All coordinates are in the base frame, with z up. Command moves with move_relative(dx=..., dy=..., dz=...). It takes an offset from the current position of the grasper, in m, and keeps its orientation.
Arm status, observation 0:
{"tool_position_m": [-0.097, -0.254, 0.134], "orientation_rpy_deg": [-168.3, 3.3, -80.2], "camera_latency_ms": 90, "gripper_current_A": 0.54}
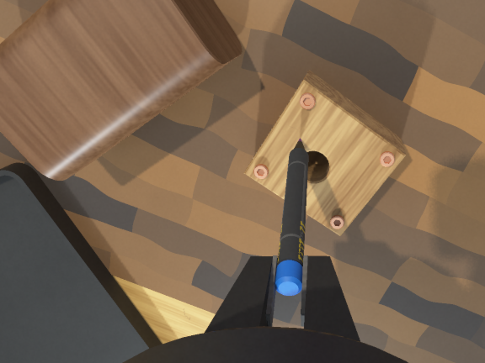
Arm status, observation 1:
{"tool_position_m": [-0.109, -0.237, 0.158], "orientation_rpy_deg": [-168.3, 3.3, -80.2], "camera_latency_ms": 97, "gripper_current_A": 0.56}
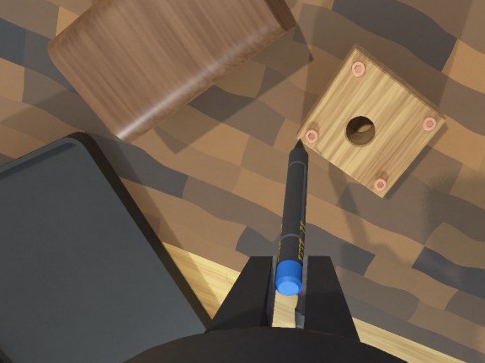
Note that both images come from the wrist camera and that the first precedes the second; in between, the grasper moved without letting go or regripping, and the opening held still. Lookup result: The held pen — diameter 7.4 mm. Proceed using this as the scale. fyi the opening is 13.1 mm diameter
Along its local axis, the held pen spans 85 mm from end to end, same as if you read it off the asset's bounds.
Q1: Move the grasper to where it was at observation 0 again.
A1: move_relative(dx=0.012, dy=-0.017, dz=-0.024)
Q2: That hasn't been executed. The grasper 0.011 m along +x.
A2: move_relative(dx=0.011, dy=0.000, dz=0.000)
